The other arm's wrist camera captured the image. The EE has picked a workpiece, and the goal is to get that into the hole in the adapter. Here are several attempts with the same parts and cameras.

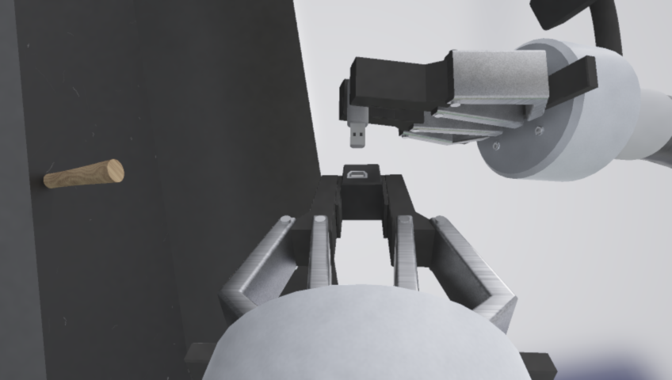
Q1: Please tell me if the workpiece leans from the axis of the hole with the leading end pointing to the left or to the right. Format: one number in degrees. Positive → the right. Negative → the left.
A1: -1
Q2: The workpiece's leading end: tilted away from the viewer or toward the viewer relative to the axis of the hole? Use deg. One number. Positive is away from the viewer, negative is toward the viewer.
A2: -32

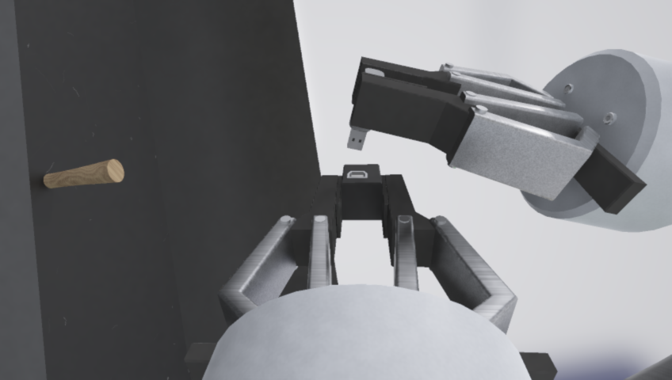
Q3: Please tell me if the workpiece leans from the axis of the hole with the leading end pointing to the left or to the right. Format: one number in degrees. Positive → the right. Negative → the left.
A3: -14
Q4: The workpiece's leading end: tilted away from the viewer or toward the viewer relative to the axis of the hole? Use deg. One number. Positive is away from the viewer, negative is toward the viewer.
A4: 14

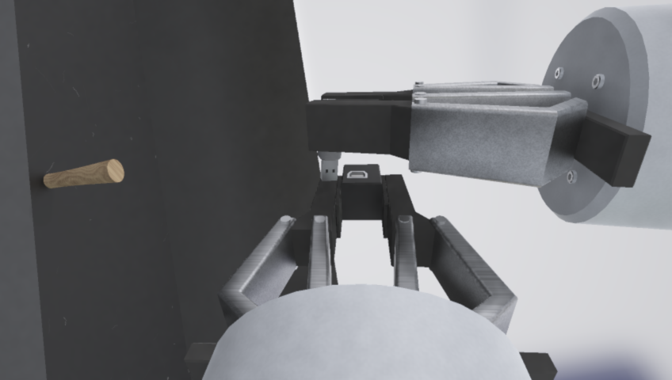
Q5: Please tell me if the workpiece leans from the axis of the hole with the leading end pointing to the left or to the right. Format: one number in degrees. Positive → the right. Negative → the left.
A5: -5
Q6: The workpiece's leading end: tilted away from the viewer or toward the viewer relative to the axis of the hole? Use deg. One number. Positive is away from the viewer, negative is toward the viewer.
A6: 2

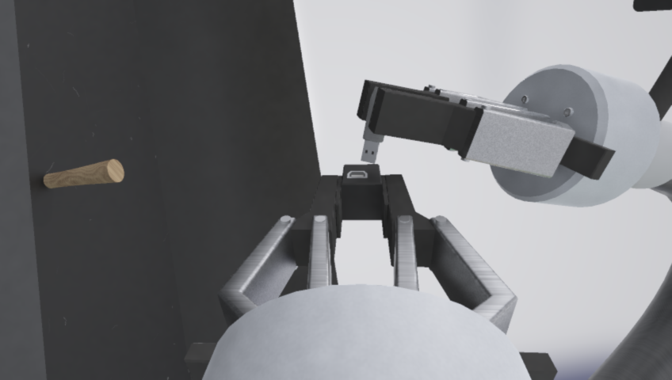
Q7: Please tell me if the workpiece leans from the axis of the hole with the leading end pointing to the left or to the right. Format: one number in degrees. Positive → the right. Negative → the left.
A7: -12
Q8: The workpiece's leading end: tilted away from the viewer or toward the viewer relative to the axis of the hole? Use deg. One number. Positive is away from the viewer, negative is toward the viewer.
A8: -9

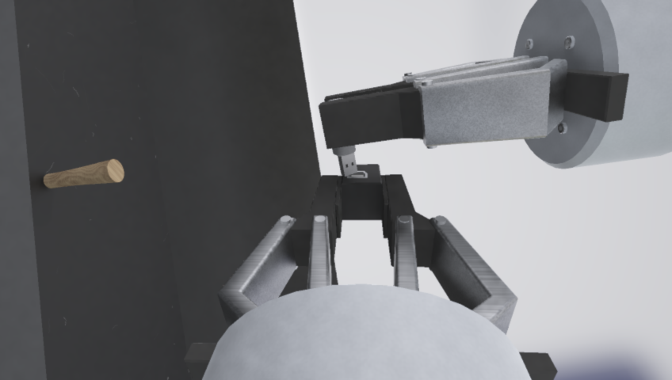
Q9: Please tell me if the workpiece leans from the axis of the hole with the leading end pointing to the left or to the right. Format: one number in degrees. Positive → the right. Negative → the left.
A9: 8
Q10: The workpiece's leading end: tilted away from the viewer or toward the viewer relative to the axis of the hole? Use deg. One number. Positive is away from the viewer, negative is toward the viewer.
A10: -1
